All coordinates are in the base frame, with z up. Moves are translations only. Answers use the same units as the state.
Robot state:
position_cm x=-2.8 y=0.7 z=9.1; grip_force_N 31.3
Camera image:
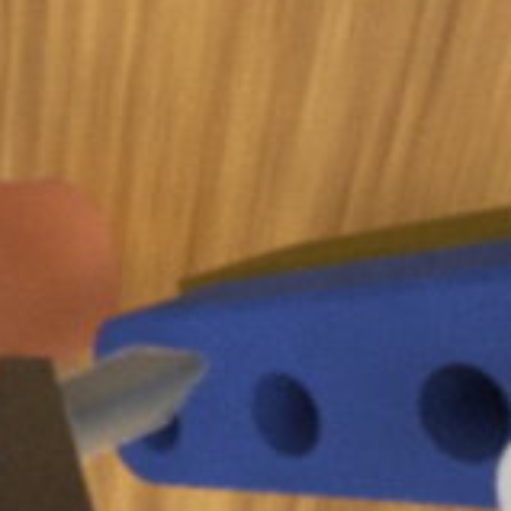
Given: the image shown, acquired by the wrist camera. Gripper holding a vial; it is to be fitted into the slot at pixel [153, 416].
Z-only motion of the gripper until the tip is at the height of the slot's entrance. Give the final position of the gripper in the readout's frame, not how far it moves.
x=-2.8 y=0.7 z=8.5
